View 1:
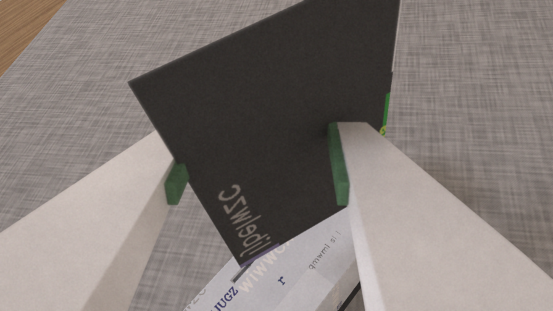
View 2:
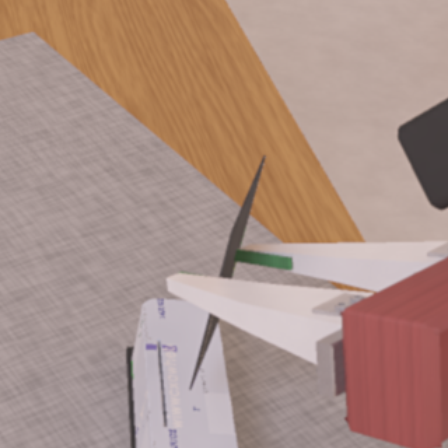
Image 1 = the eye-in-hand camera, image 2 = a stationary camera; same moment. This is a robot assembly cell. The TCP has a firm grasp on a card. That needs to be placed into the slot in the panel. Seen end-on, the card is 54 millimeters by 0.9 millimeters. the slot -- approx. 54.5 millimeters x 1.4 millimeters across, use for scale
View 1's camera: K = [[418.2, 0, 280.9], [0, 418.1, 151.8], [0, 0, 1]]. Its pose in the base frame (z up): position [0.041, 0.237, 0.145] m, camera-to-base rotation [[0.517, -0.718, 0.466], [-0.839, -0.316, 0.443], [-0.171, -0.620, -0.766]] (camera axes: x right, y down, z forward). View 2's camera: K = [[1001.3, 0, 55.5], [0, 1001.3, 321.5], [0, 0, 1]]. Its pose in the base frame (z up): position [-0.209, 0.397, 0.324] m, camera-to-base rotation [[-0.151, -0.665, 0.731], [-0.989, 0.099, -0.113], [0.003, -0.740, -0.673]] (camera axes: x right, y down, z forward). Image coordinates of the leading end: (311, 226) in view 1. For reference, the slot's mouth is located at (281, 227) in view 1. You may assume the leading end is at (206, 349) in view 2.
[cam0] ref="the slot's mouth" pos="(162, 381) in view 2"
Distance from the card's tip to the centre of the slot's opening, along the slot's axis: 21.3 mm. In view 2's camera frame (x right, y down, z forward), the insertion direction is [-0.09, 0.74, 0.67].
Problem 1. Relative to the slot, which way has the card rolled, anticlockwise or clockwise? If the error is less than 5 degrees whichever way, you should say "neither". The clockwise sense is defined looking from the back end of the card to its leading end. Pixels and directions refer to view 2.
Clockwise

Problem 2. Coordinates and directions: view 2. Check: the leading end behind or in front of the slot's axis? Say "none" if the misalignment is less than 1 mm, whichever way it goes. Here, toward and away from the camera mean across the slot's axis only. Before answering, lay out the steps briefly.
View 2: leading end at (206, 349), slot at (162, 381)
View 1: leading end at (311, 226), slot at (281, 227)
Let g be the gap along the axis, d the offset away from view 2's camera, and s the offset to the right in view 2
s ≈ 15.7 mm
In view 2 it looks 18.0 mm out along the axis: 0.71 g + 0.7 d - 0.02 s = 18.0
In view 1 it looks 10.0 mm across the axis (right is positive): 0.92 d + 0.38 s = 10.0
Solving: g = 21.5 mm, d = 4.4 mm
So: Behind

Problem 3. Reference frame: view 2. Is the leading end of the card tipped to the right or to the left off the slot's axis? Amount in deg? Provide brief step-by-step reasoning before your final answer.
Leading end at (206, 349)
50 mm back along its center line: (230, 262)
If it were straight, that would be at (229, 260)
The difference has a component of 0.8 px to the right
At about 2.5 px/mm, that's 0.8 / 2.5 = 0.3 mm
Its back end leans asin(0.3 / 50) = 0° that way
So: 0 degrees

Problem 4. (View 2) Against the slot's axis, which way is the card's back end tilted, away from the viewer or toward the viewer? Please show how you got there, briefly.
If it were straight, the card would be seen about 48° from end-on
It's seen about 46° from end-on
Its back end leans 48 - 46 = 2° toward the viewer, so its leading end points away from the viewer
So: Toward

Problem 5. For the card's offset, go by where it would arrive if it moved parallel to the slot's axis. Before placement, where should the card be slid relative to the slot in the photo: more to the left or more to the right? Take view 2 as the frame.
It should be slid more to the left.

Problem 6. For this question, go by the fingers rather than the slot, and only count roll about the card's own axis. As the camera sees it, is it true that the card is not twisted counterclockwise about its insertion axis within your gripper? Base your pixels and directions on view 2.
No

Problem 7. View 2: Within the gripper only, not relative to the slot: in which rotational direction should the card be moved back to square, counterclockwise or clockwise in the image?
Clockwise
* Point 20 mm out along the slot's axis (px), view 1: (274, 203)
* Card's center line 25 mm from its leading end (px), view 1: (305, 190)
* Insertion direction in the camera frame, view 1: [0.11, 0.58, 0.81]
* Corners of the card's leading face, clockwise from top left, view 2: (220, 312), (222, 313), (191, 388), (189, 387)
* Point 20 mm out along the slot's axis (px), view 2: (169, 349)
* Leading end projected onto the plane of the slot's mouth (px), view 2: (197, 383)
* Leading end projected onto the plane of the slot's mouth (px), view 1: (314, 251)

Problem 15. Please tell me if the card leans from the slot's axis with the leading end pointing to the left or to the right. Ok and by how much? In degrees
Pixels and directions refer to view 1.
1 degree right
